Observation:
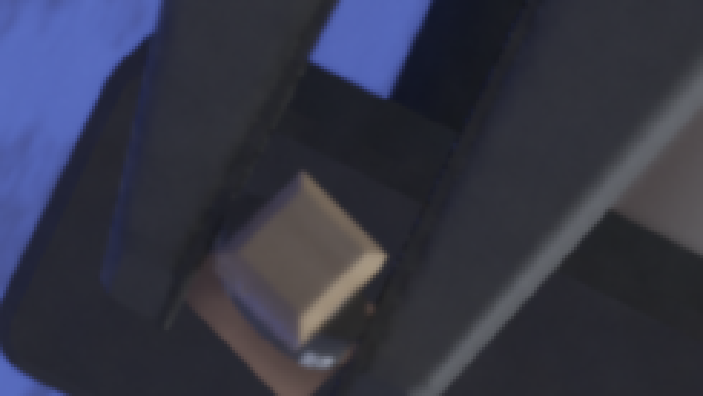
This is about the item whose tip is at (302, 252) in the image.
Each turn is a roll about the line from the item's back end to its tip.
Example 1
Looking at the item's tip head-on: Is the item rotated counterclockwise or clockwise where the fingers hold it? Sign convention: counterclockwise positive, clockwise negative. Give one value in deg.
-19

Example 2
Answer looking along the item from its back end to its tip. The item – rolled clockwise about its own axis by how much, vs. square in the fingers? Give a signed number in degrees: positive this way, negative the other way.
-19

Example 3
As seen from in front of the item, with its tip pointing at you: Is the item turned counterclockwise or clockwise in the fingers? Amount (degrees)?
19 deg clockwise
